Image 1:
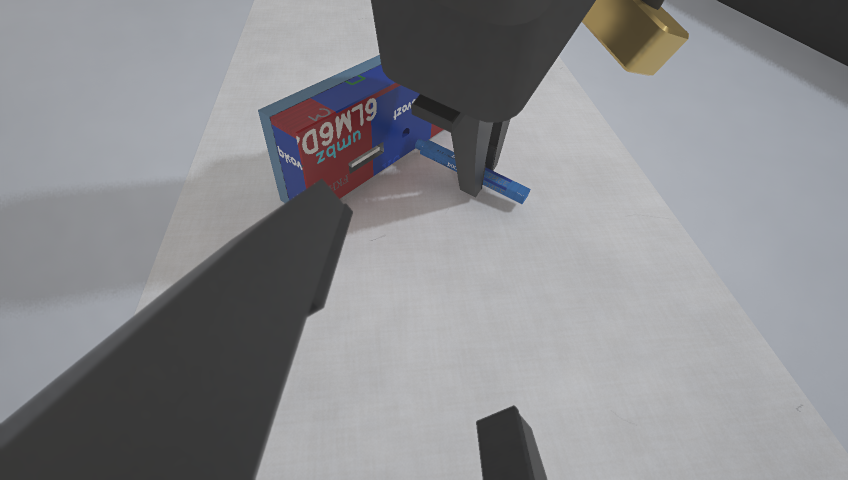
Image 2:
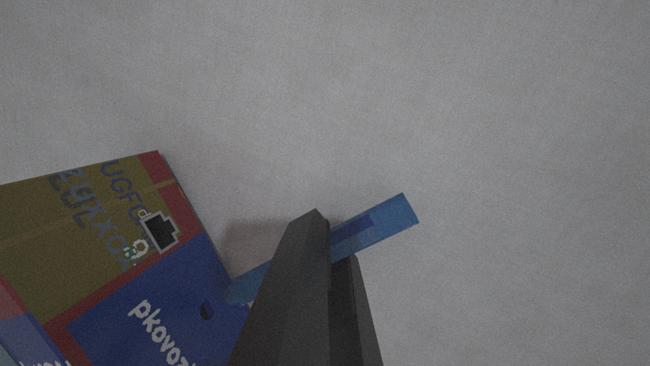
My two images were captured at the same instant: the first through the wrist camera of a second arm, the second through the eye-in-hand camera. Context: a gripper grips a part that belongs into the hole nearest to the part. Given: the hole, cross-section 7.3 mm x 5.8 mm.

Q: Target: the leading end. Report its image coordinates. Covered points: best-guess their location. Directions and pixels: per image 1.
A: [417, 143]
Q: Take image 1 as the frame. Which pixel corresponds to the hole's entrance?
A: [405, 133]
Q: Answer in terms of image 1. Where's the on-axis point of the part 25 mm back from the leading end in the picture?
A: [450, 159]
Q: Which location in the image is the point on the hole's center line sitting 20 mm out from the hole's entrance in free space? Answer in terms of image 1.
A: [429, 145]
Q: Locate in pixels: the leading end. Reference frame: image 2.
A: [229, 295]
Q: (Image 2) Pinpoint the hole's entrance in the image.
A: [207, 309]
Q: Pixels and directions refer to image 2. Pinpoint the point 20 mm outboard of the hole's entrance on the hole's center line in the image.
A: [247, 301]
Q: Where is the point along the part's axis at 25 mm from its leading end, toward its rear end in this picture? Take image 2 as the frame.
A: [279, 271]
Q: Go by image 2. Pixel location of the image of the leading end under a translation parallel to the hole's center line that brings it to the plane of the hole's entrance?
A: [213, 299]
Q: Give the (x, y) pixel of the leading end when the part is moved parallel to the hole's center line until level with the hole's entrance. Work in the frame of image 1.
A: [406, 137]
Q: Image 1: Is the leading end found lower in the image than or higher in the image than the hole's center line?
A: Lower
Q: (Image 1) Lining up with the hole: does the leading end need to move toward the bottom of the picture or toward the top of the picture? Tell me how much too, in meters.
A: 0.0024 m up
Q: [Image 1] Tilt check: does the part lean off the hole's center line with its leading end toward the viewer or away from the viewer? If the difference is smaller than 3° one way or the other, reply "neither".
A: Toward
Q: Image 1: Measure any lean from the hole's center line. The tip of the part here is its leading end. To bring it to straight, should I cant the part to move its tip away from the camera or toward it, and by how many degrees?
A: Tip away from the camera, 10°
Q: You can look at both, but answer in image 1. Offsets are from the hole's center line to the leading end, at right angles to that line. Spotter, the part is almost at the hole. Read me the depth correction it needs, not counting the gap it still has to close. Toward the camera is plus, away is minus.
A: +3.6 mm
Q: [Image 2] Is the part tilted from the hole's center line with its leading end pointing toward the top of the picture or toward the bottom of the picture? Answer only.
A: Down
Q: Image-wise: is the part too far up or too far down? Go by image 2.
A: Too far up
